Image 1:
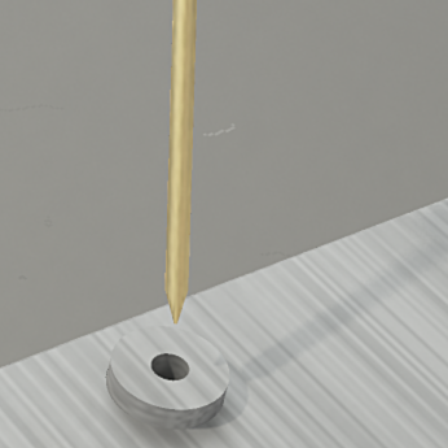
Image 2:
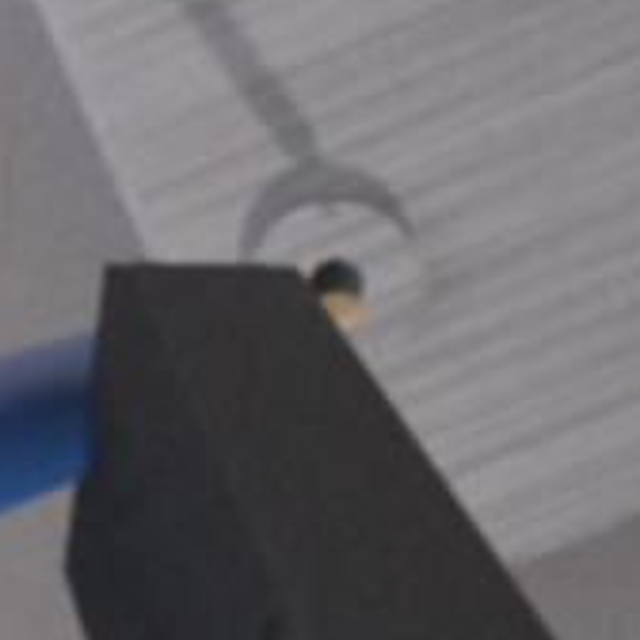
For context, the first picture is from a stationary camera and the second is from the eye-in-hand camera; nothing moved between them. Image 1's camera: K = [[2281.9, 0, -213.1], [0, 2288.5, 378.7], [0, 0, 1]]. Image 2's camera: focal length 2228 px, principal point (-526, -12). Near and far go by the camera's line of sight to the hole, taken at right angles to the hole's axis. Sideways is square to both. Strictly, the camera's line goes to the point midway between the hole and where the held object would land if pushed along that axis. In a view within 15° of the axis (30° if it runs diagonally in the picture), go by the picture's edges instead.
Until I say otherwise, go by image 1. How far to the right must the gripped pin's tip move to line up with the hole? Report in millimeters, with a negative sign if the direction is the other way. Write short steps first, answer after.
Tip at (175, 323), hole at (170, 367)
Gap along the axis ≈ 6.4 mm
Pushed straight in, it lands at (165, 365)
Its miss has a component of 5.1 px to the left
Scale that way ≈ 9.02 px/mm
Offset = 5.1 / 9.02 = 0.6 mm
=> 0.6
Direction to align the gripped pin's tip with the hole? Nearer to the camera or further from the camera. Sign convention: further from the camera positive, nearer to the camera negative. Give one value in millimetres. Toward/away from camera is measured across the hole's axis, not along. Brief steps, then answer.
Image 1: tip at (175, 323), hole at (170, 367)
Image 2: tip at (358, 303), hole at (336, 285)
Let g be the gap along the axis, d the offset away from image 1's camera, and s the offset to the right in image 1
s ≈ -0.6 mm
In image 1 it looks 4.8 mm out along the axis: 0.74 g + 0.68 d = 4.8
In image 2 it looks 2.0 mm out along the axis: 0.32 g - 0.95 d - 0.04 s = 2.0
Solving: g = 6.4 mm, d = 0.1 mm
=> -0.1
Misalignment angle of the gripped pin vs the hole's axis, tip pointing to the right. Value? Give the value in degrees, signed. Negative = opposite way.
12
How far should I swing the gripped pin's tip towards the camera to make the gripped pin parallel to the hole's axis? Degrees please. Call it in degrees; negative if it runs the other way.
-33
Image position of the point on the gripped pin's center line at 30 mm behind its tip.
(183, 48)
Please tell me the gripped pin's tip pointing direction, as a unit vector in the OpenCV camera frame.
[0.00, 0.98, 0.18]
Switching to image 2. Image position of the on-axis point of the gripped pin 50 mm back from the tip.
(92, 399)
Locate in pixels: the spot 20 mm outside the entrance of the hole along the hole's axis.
(425, 326)
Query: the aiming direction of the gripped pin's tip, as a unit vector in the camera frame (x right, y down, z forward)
[0.62, 0.00, 0.78]
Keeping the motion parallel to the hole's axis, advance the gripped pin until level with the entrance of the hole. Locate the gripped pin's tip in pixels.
(332, 291)
